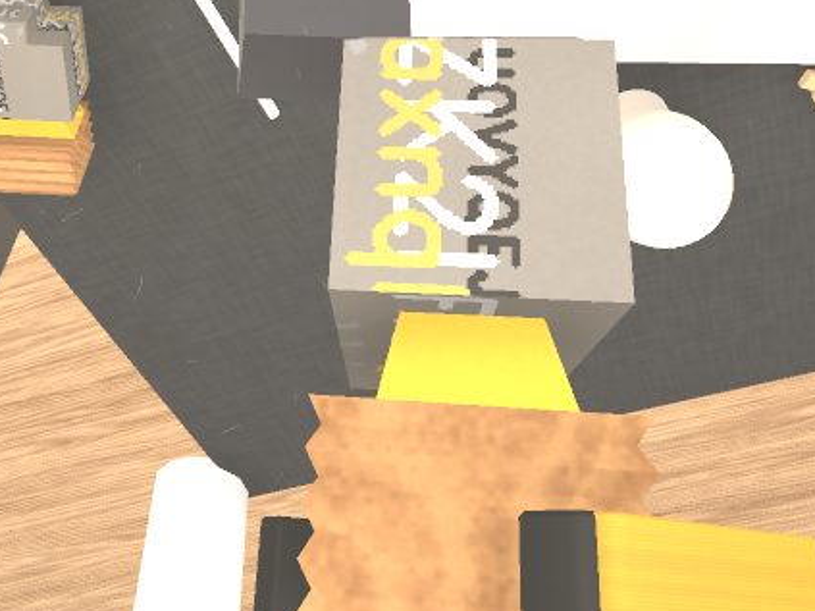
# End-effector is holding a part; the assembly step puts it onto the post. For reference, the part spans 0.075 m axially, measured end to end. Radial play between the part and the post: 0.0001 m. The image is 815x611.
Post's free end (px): (317, 71)
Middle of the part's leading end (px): (459, 95)
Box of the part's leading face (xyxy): [349, 35, 591, 144]
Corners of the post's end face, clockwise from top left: (243, 33), (411, 40), (378, 103), (237, 98)
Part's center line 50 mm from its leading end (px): (458, 433)
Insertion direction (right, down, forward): [0.01, -0.97, 0.26]
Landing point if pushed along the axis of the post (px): (458, 76)
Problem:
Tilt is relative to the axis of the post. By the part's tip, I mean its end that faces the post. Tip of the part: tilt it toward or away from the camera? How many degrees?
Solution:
Toward, 8°
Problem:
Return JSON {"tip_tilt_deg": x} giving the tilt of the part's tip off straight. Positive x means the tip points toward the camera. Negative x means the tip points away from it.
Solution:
{"tip_tilt_deg": -8}
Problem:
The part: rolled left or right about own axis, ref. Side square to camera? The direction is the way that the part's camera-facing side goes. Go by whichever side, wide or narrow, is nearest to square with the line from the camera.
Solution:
Right
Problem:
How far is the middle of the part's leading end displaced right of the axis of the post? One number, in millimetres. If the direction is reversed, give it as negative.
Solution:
21
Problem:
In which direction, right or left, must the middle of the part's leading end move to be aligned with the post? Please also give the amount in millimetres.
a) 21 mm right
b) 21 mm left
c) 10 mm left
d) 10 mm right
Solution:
b
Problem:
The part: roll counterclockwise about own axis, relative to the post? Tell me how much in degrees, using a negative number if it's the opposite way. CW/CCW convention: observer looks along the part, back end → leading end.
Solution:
12
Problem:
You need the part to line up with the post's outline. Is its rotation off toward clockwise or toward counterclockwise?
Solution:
It's off toward counterclockwise.
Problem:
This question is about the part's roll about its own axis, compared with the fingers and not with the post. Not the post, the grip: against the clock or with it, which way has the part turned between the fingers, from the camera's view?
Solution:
against
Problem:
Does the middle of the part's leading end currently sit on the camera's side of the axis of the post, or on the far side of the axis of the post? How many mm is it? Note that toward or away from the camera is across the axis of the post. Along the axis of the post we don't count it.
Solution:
Far side, 4 mm
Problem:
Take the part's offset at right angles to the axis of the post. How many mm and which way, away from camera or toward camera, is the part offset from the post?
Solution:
4 mm away from the camera.
